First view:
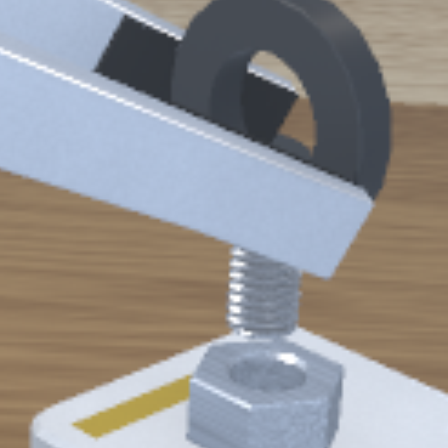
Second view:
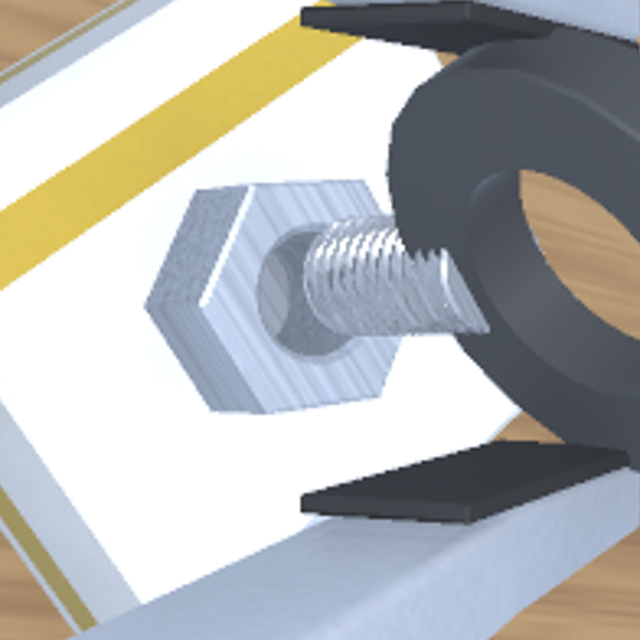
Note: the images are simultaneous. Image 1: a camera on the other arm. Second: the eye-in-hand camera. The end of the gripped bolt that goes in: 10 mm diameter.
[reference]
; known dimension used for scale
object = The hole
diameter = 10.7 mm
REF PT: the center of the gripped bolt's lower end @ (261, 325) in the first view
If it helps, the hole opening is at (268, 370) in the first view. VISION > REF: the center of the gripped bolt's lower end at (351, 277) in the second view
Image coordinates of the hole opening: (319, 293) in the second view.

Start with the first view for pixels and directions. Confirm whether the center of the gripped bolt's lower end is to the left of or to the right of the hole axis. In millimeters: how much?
left, 1.3 mm
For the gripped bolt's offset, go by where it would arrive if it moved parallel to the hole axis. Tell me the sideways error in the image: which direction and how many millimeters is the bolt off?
Left, 1.3 mm
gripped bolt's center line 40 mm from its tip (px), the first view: (282, 43)
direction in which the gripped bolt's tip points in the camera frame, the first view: [-0.07, 0.93, 0.36]
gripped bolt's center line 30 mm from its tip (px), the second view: (595, 262)
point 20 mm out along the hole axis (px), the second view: (464, 287)
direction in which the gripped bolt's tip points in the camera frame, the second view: [-0.71, 0.06, 0.70]
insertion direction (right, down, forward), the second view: [-0.71, 0.05, 0.70]
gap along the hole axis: 6.4 mm
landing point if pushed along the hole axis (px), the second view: (308, 279)
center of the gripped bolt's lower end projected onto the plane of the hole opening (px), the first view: (258, 367)
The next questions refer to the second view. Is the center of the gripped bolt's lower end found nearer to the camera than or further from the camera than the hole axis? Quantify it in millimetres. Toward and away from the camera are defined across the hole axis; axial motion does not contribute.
nearer, 1.0 mm
